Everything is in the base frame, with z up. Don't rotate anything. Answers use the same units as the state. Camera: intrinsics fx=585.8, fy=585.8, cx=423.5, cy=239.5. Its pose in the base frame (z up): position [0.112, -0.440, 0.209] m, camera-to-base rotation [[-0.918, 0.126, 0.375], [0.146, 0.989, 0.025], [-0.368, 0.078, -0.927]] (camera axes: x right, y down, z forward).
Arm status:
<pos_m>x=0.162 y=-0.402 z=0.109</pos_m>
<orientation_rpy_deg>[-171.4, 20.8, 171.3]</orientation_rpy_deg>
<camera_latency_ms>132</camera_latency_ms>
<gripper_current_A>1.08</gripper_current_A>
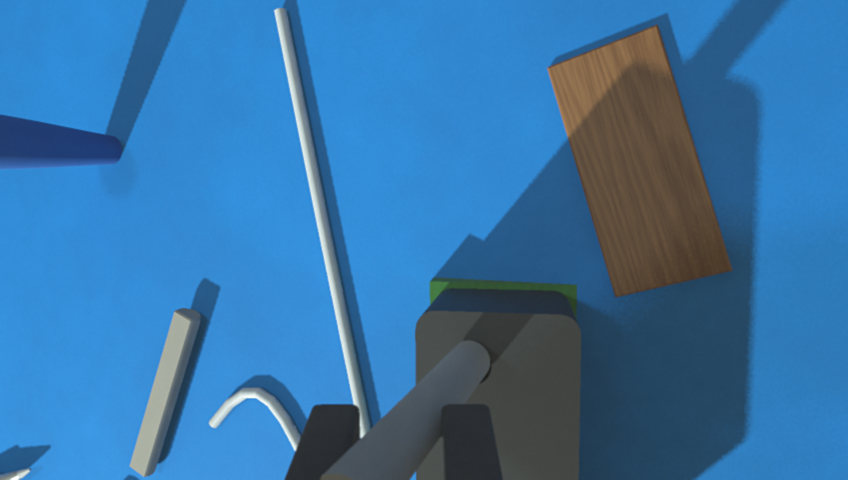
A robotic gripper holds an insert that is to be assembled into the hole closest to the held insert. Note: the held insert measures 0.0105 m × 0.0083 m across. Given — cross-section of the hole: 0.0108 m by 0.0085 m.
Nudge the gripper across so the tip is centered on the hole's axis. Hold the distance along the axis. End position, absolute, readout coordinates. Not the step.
x=0.162 y=-0.400 z=0.109
